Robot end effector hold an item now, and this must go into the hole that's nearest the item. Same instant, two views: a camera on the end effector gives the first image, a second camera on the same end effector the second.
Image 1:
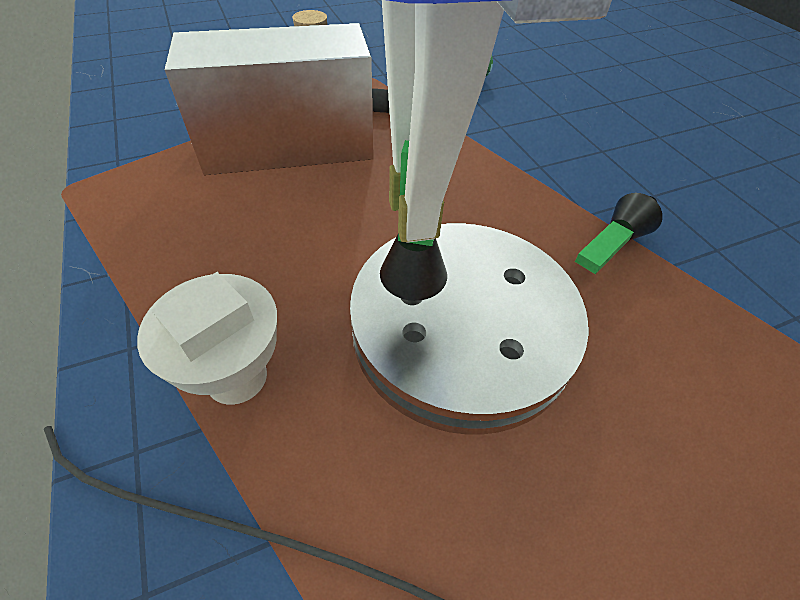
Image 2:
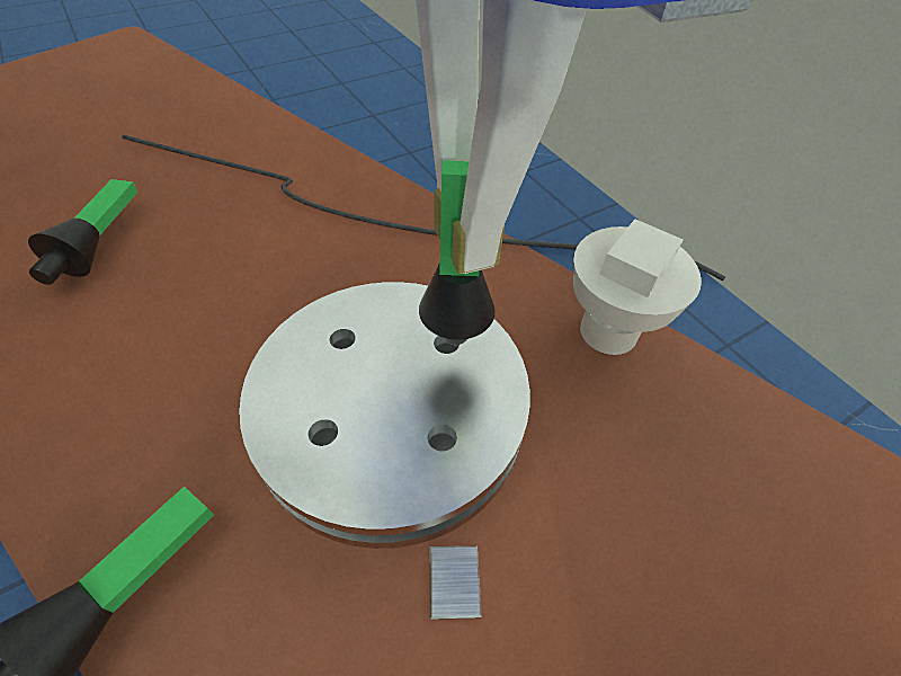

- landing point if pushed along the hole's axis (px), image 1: (410, 317)
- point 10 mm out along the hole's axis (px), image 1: (415, 318)
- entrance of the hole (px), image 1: (414, 332)
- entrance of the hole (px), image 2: (446, 343)
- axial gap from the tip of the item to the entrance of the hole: 15 mm
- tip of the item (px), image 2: (455, 334)
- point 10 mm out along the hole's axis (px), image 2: (447, 327)
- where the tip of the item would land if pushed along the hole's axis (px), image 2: (453, 358)
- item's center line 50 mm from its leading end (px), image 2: (461, 230)
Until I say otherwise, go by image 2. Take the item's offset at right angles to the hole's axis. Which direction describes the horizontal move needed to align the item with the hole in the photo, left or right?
Left
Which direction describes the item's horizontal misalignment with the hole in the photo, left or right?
Right
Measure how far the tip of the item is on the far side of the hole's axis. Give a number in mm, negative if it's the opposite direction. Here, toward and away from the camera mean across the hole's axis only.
-7
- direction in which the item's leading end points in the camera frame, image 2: [-0.03, 0.62, 0.79]
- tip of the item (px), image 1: (411, 296)
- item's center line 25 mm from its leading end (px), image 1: (415, 255)
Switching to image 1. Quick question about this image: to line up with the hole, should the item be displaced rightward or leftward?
It should be displaced rightward.
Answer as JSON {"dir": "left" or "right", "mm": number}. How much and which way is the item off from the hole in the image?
{"dir": "left", "mm": 2}
